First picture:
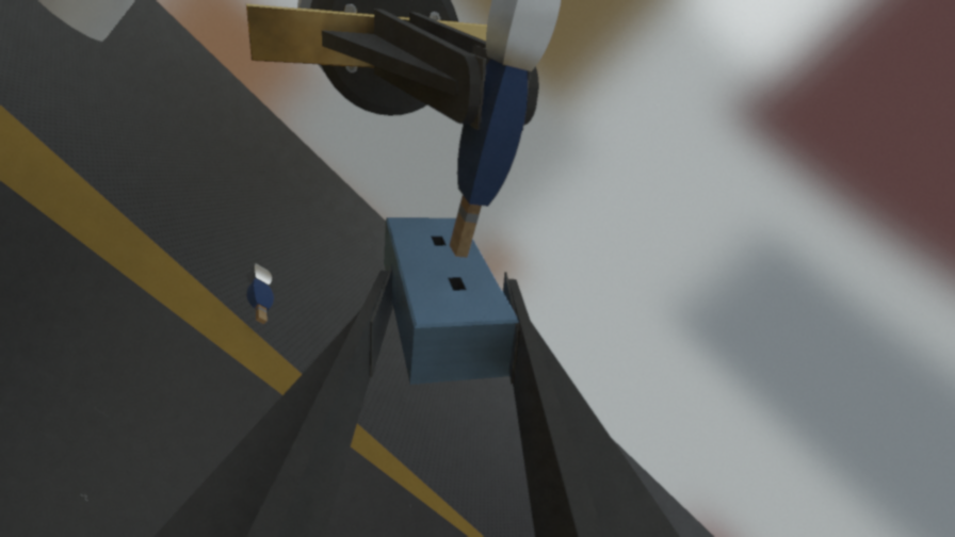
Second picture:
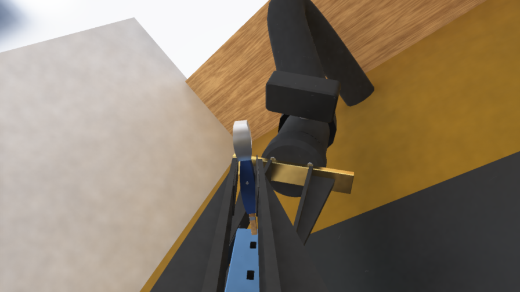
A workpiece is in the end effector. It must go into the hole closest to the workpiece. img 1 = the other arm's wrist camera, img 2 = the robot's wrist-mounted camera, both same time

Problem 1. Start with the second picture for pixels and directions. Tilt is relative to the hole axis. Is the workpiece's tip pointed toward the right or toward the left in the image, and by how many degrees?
Toward the right, 8°

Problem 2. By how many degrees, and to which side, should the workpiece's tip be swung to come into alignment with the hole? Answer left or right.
8 degrees, left
